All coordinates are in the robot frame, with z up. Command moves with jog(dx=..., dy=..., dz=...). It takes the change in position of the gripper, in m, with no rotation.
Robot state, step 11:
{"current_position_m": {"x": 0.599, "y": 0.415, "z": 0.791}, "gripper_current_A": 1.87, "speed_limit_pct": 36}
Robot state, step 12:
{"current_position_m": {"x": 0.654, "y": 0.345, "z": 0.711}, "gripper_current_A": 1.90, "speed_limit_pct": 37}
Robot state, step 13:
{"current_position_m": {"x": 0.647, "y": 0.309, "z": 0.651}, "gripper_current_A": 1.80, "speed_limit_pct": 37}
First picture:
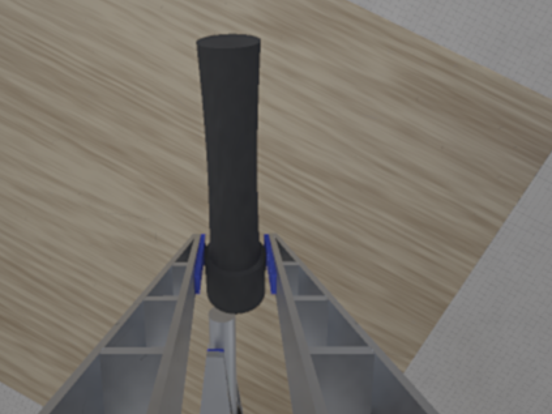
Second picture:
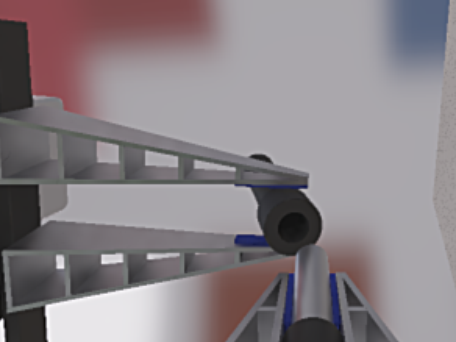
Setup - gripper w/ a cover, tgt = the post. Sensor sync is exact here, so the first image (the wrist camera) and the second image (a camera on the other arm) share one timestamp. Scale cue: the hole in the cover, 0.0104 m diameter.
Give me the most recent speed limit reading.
37%
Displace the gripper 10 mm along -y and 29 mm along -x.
jog(dx=-0.029, dy=-0.010, dz=0.000)
